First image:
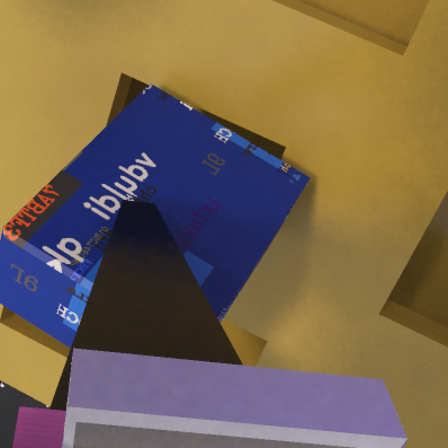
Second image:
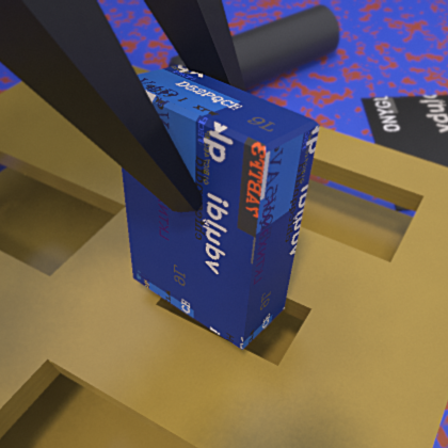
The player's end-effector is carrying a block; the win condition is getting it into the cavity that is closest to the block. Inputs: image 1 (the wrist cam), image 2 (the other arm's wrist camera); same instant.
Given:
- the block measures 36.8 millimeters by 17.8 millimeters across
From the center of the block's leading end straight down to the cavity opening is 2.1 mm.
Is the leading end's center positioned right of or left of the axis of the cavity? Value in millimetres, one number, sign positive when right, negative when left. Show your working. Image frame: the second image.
Leading end at (208, 296), cavity at (233, 306)
Gap along the axis ≈ 2.1 mm
Pushed straight in, it lands at (209, 300)
Its miss has a component of 22.3 px left
Scale that way ≈ 3.78 px/mm
Offset = 22.3 / 3.78 = 5.9 mm
Answer: -5.9
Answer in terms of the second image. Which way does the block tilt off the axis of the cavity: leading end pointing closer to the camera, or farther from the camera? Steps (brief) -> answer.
If it were straight, the block would be seen about 35° from end-on
It's seen about 45° from end-on
Its rear end leans 45 - 35 = 10° farther from the camera, so its leading end points closer to the camera
Answer: closer
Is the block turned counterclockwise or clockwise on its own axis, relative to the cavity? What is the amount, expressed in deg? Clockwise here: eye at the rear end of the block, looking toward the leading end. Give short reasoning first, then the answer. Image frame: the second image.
Across its leading end, its midline runs from (160, 266) to (261, 328)
Matched to the cavity, that would run from (155, 270) to (265, 324)
So it's rolled about 6° clockwise
Answer: 6° clockwise
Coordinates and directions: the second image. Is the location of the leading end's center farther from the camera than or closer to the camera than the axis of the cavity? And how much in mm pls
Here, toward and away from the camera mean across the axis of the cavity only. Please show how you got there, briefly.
The second image: leading end at (208, 296), cavity at (233, 306)
The first image: leading end at (216, 160), cavity at (188, 149)
Let g be the gap along the axis, d the offset away from the second image's camera, and s the offset to the right in the second image
s ≈ -5.9 mm
In the second image it looks 4.0 mm out along the axis: 0.54 g + 0.84 d + 0.04 s = 4.0
In the first image it looks 5.5 mm across the axis (down is positive): 0.94 d - 0.35 s = 5.5
Solving: g = 2.2 mm, d = 3.7 mm
Answer: 3.7 mm farther
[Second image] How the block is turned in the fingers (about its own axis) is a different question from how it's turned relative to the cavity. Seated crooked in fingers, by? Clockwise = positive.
+16°
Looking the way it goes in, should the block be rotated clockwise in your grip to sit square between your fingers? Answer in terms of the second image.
No
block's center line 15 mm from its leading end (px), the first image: (185, 199)
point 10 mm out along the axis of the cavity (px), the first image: (171, 164)
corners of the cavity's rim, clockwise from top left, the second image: (196, 256), (311, 308), (278, 365), (155, 304)
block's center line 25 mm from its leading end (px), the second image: (211, 219)
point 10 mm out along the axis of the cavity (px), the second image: (229, 285)
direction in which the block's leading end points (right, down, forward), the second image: [-0.15, 0.76, 0.63]
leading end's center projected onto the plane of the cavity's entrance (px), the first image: (219, 156)
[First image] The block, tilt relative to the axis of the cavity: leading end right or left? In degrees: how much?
6° right
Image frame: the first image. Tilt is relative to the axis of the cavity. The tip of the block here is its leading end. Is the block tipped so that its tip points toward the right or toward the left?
Its tip points toward the right.
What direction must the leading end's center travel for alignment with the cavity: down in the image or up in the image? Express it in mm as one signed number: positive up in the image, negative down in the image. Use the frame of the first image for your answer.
0.8
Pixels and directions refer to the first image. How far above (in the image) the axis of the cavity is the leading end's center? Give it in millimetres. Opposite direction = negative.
-0.8
